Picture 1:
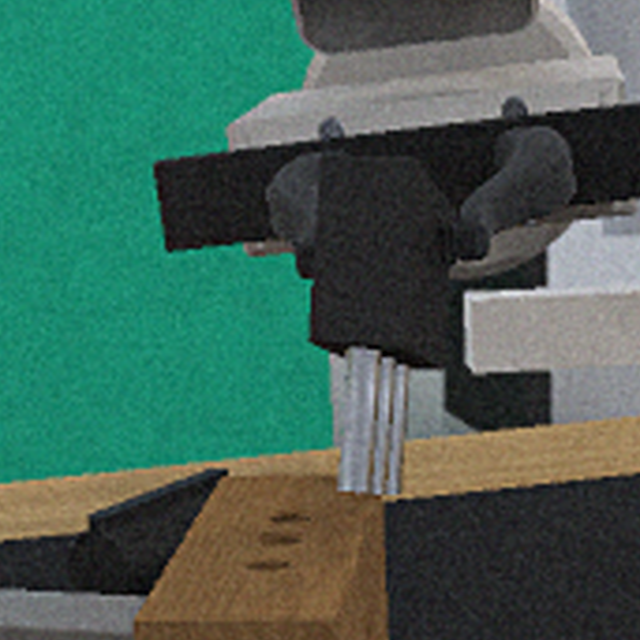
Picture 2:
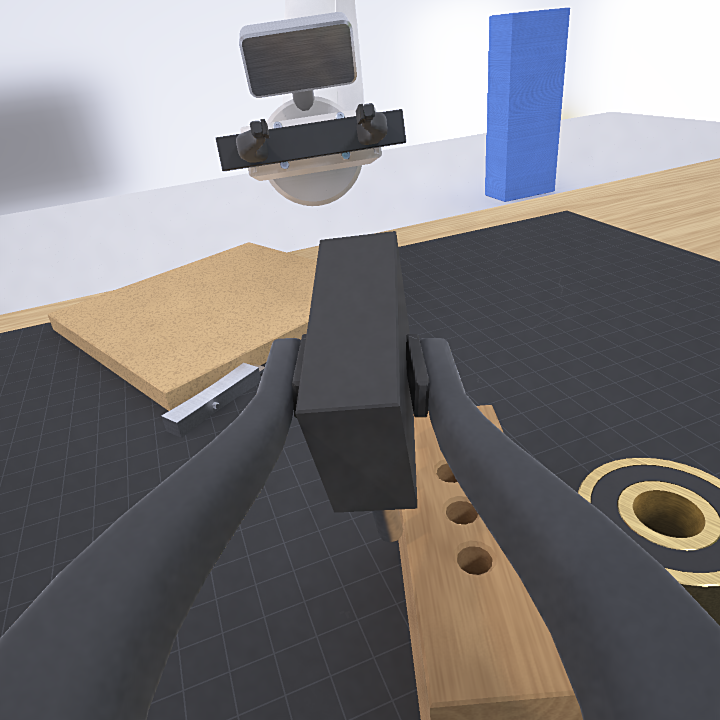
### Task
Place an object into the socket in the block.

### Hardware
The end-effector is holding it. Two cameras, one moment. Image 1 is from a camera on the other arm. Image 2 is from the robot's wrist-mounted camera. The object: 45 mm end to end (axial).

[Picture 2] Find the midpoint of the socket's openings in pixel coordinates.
[461, 509]

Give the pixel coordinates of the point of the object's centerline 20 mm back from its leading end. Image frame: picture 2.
[376, 414]

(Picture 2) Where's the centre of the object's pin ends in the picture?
[390, 474]

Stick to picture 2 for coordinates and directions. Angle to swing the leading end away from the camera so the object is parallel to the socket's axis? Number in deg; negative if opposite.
-16.4

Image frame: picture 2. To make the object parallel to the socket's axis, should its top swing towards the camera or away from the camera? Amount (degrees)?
16.4 degrees away

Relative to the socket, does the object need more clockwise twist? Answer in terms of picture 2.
No.

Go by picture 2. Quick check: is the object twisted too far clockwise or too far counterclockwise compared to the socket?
clockwise

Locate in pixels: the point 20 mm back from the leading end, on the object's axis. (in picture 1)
[380, 353]

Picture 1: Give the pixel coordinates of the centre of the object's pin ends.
[370, 493]

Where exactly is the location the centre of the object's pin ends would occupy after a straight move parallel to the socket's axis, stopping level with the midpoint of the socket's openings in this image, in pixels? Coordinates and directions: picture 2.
[392, 502]

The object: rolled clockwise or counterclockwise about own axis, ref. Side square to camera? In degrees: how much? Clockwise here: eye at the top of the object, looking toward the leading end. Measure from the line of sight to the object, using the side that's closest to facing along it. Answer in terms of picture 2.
10.7 degrees clockwise

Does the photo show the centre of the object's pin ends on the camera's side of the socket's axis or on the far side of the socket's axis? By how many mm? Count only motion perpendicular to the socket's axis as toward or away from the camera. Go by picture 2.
2.3 mm to the far side

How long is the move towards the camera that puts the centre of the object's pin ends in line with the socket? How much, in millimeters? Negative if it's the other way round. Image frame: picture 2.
2.3

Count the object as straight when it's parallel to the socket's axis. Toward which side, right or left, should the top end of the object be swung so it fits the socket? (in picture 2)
right

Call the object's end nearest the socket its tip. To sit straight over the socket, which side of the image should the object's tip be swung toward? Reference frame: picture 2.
Left

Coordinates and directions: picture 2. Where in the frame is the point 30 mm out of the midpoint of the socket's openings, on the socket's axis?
[462, 385]

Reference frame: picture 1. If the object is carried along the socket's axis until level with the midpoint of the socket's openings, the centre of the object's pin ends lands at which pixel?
[372, 544]

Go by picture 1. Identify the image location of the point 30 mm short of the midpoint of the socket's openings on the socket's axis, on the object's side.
[269, 336]

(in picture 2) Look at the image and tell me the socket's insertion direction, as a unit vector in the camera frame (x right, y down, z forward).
[0.09, 0.86, 0.50]

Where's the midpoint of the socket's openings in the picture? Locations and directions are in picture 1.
[280, 538]

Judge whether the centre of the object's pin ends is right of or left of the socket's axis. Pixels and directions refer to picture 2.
Left

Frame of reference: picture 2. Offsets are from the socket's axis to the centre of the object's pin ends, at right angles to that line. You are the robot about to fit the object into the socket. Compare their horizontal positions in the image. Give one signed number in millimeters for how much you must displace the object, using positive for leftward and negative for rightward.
-14.1 mm

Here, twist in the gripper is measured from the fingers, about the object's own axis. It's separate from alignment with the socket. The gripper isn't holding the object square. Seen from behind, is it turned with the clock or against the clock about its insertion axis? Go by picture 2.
It's turned with the clock.
